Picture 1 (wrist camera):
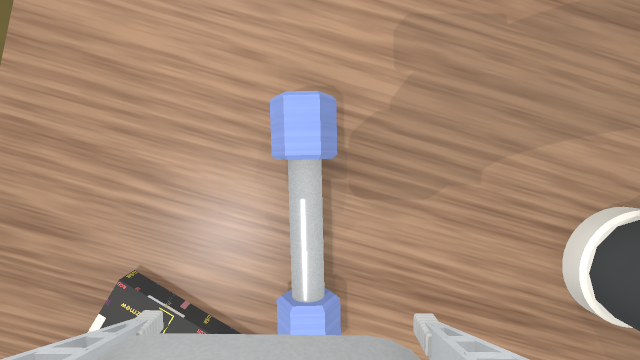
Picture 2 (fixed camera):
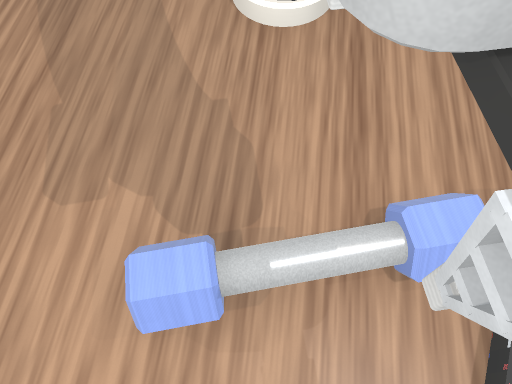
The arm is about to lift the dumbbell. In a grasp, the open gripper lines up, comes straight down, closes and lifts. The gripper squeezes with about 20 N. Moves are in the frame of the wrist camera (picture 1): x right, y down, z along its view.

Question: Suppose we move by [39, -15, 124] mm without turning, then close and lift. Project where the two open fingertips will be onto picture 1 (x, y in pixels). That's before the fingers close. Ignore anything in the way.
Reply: [297, 226] and [417, 228]

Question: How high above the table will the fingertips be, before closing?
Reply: 18 mm

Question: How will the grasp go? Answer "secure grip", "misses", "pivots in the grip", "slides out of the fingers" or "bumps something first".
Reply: bumps something first

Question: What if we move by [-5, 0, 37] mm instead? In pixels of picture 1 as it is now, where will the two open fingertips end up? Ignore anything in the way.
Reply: [189, 286] and [379, 288]

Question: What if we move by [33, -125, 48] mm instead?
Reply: [276, 28] and [452, 30]
